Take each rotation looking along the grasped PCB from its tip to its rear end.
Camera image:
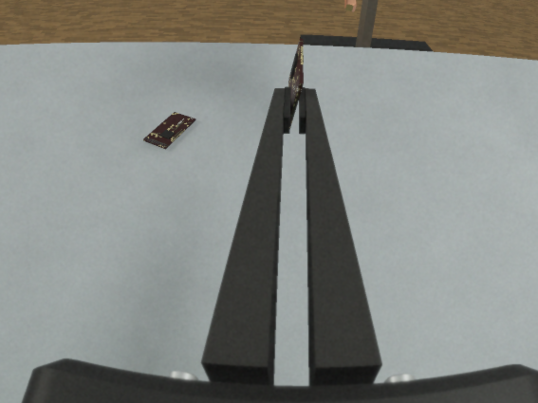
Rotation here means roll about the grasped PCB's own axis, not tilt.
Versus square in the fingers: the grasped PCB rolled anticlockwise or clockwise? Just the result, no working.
anticlockwise
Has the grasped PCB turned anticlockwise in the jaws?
yes
